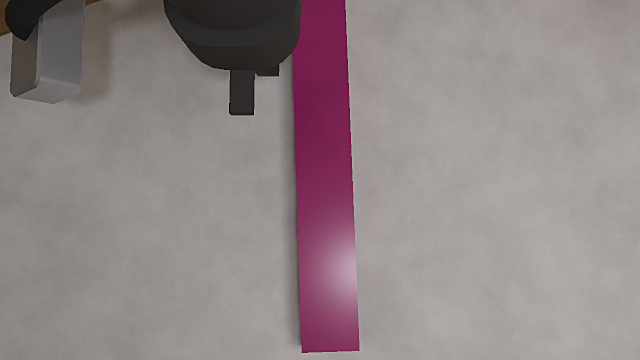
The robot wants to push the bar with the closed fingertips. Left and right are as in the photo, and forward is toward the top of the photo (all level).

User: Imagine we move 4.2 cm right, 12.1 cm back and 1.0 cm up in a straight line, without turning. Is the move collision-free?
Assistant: No
